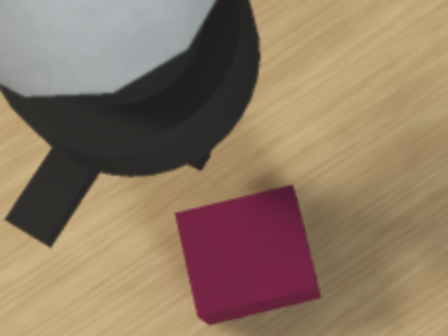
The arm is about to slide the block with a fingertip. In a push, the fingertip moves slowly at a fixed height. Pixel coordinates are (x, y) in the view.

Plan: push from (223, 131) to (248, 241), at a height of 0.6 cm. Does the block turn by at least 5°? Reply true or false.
false
